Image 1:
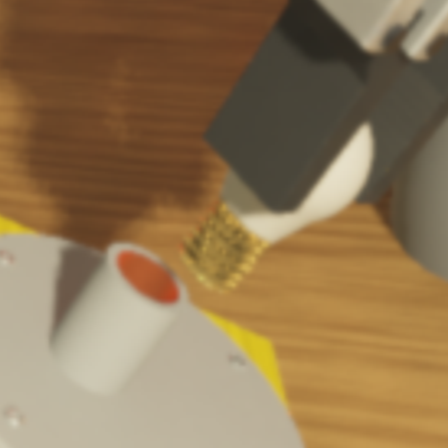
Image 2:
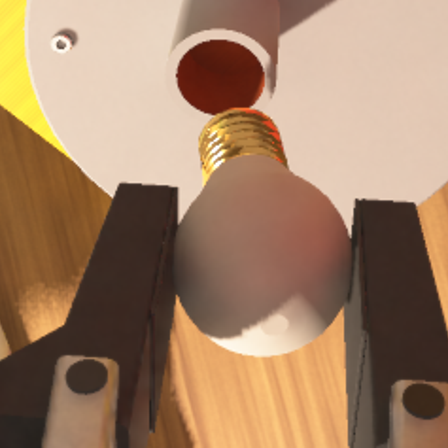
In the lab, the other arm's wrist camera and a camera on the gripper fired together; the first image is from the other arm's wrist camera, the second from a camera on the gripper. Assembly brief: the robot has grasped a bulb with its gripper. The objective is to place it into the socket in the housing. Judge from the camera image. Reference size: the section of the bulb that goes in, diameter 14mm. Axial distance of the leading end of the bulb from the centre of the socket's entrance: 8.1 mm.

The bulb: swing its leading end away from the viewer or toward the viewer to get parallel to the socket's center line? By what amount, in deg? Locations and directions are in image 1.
9 degrees away

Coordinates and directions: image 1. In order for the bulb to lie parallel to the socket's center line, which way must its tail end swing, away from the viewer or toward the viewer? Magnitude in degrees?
9 degrees toward

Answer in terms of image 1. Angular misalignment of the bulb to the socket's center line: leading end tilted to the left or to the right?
left
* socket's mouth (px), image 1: (148, 277)
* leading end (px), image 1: (203, 270)
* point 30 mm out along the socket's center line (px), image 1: (232, 158)
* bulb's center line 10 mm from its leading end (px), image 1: (235, 231)
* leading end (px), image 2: (239, 140)
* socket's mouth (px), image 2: (220, 78)
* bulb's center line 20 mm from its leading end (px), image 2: (253, 216)
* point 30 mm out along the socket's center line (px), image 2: (204, 185)
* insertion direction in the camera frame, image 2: [0.05, -0.44, 0.90]
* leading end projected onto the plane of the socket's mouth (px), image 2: (242, 114)
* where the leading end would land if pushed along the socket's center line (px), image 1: (181, 299)
